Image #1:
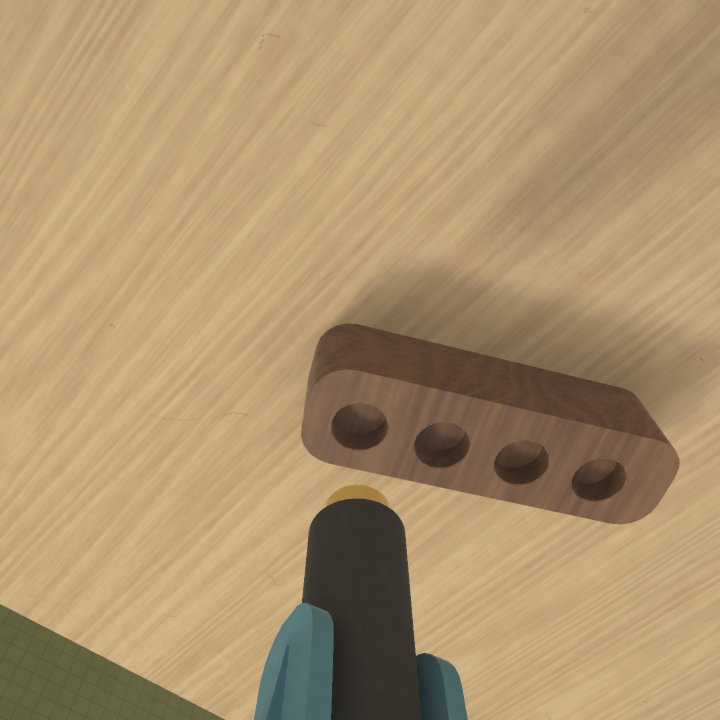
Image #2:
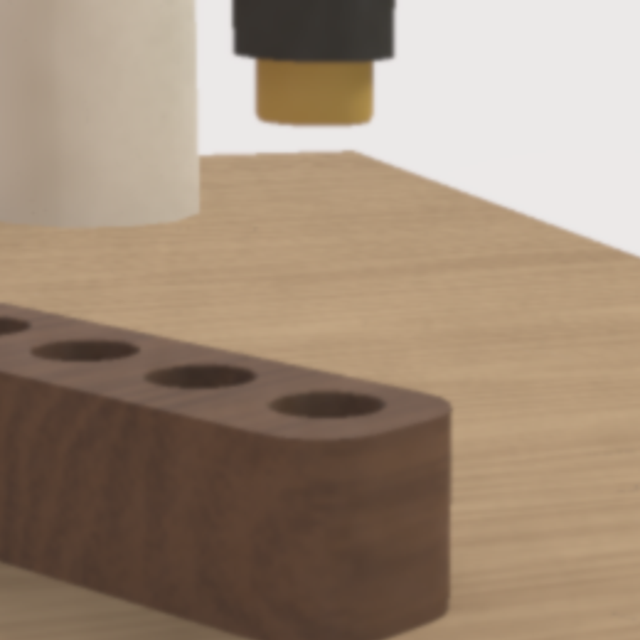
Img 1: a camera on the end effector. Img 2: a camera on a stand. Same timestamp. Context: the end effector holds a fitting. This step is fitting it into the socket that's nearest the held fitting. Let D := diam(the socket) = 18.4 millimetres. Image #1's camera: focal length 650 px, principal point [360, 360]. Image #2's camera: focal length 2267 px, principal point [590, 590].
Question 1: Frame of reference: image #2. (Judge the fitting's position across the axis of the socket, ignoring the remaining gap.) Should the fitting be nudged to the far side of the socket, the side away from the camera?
Yes
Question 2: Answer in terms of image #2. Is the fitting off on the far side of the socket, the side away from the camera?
No
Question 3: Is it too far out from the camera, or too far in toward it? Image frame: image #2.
Too far in toward the camera, 4.4 mm.
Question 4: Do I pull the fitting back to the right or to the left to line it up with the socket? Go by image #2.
right
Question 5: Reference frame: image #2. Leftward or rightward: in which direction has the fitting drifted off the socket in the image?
Leftward
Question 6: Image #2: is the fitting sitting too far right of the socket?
no
